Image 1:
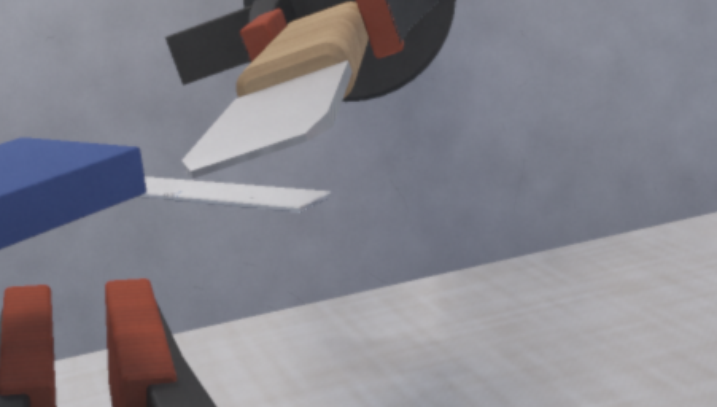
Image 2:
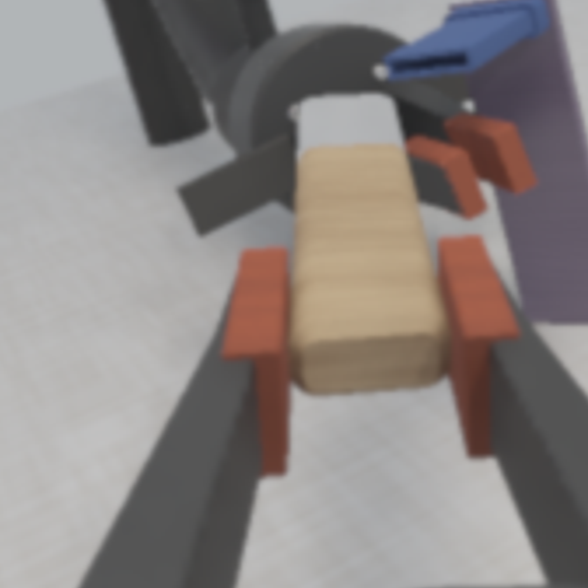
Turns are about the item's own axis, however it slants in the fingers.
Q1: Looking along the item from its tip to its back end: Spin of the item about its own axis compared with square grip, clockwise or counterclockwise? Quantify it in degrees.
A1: 0.0°
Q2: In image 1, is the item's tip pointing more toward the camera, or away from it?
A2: Toward
